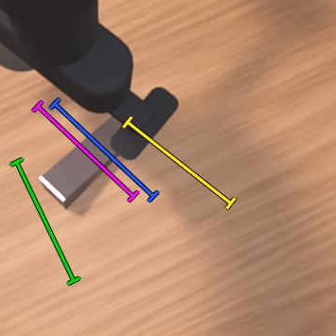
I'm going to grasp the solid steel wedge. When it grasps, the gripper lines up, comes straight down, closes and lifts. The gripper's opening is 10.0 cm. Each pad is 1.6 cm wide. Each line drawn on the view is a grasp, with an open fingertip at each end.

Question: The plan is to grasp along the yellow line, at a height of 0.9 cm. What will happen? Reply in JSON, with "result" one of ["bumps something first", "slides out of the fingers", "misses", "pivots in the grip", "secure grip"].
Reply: {"result": "bumps something first"}
